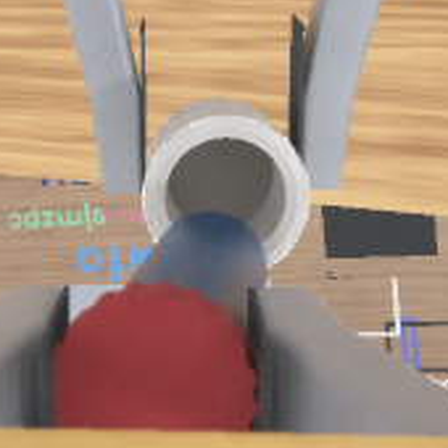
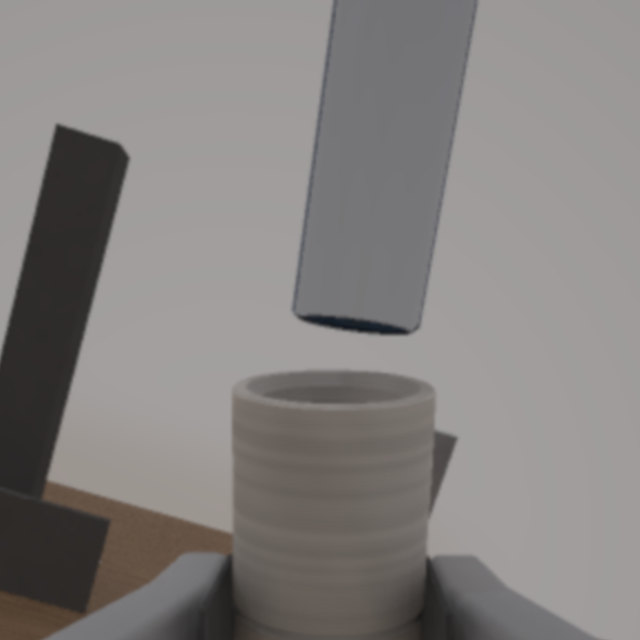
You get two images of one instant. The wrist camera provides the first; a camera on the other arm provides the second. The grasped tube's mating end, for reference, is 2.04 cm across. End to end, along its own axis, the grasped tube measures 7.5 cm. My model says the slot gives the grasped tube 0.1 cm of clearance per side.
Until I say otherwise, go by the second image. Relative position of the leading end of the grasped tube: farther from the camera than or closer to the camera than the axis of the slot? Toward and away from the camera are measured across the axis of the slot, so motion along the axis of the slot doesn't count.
farther
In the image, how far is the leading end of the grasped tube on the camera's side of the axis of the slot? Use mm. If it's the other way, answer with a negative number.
-11.0
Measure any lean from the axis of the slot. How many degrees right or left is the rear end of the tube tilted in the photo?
7.1° right.
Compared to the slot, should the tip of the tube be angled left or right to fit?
Right.
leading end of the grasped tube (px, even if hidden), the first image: [210, 266]
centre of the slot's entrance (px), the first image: [225, 199]
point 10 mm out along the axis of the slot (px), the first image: [227, 207]
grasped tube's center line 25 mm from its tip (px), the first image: [195, 298]
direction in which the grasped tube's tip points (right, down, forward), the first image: [0.21, -0.20, 0.96]
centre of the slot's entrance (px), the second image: [333, 386]
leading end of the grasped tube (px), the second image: [354, 324]
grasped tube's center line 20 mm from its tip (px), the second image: [375, 192]
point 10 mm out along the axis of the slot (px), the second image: [335, 319]
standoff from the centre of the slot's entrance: 7.9 mm
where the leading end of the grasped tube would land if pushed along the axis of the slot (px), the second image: [352, 374]
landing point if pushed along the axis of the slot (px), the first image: [209, 257]
